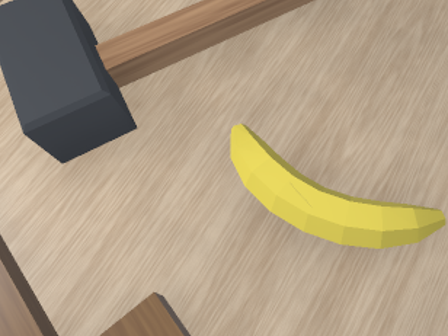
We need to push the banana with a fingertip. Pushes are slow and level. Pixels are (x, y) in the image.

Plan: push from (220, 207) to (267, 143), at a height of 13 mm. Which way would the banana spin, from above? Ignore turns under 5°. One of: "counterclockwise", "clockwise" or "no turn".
clockwise
